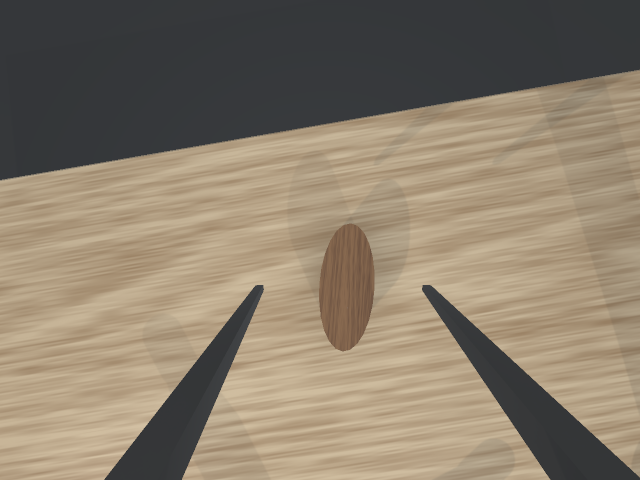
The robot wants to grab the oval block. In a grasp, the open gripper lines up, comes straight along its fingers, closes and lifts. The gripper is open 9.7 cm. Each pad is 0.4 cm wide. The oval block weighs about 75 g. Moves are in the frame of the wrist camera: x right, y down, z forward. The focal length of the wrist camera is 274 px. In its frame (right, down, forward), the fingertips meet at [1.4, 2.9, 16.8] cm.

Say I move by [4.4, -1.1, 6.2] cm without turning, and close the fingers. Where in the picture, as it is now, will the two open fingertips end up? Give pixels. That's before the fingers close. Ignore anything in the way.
[331, 261] and [447, 261]

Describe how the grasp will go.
A finger hits the oval block on the way in.
